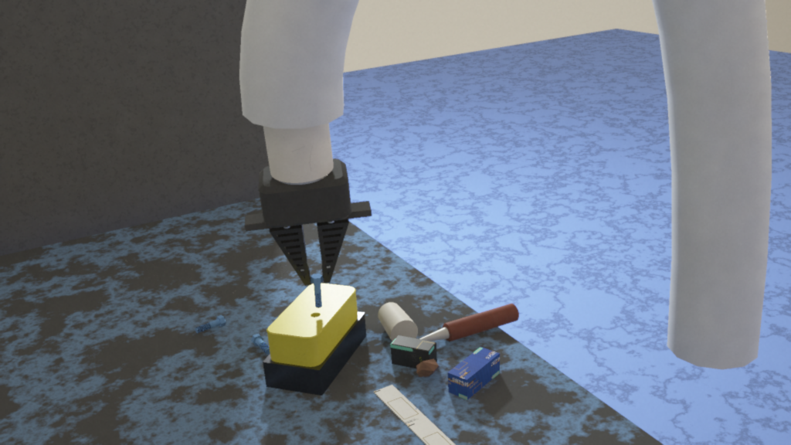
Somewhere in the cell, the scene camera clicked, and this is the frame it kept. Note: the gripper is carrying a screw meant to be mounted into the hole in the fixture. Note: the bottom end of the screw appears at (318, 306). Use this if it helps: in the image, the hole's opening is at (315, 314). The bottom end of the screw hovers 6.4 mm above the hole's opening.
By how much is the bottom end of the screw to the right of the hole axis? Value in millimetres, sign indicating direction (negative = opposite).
3.5
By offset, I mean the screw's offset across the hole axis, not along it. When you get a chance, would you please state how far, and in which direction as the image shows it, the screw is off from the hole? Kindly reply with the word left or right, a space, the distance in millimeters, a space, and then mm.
right 3.5 mm
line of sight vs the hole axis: 62°
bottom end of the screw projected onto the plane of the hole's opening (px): (319, 313)
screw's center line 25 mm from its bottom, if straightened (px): (315, 279)
